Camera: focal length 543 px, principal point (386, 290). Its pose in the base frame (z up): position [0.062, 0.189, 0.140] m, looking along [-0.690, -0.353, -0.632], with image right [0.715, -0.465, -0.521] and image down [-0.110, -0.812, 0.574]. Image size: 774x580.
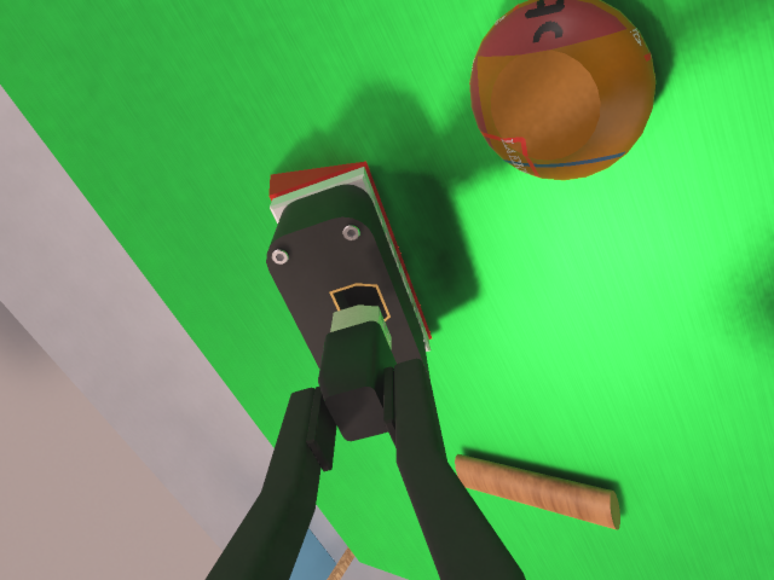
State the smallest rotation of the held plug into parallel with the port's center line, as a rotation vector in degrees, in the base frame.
[0, 2, 0]
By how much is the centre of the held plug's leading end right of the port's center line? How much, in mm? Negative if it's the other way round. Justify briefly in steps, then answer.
Tip at (364, 327), port at (361, 308)
Gap along the axis ≈ 11.6 mm
Pushed straight in, it lands at (364, 307)
Its miss has a component of 2.4 px right
Scale that way ≈ 3.2 px/mm
Offset = 2.4 / 3.2 = 0.7 mm
Answer: 0.7
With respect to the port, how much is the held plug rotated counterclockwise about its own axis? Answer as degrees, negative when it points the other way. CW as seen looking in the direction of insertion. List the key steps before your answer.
Across its tip, its midline runs from (343, 333) to (385, 321)
Matched to the port, that would run from (343, 333) to (385, 321)
So it's rolled about 0°
Answer: 0
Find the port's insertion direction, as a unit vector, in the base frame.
[-0.57, 0.11, -0.81]
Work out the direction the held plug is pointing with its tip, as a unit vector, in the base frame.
[-0.54, 0.10, -0.83]
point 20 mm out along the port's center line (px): (361, 344)
